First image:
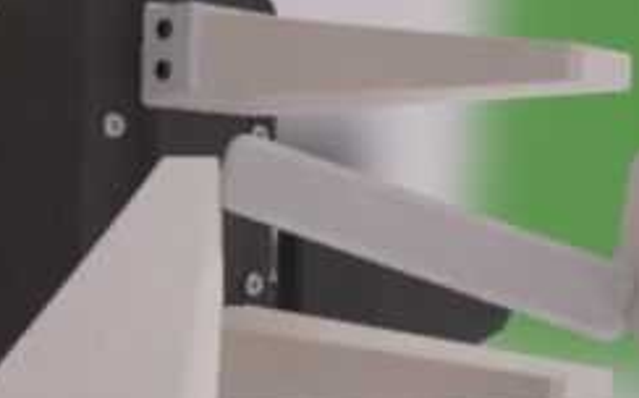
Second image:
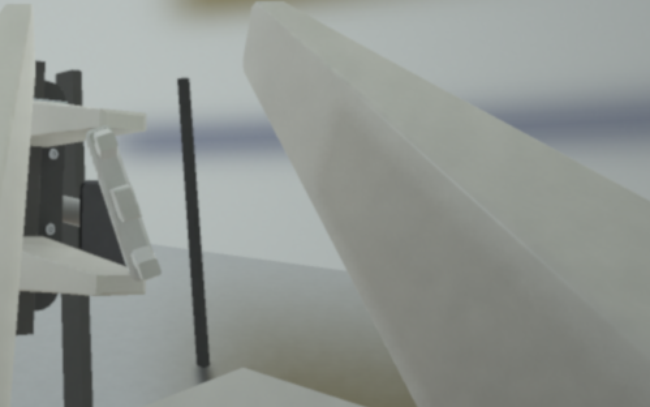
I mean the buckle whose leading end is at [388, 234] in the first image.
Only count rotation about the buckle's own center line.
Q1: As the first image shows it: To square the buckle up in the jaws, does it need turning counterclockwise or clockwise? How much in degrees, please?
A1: 20° counterclockwise
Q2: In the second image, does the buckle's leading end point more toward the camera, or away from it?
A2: toward
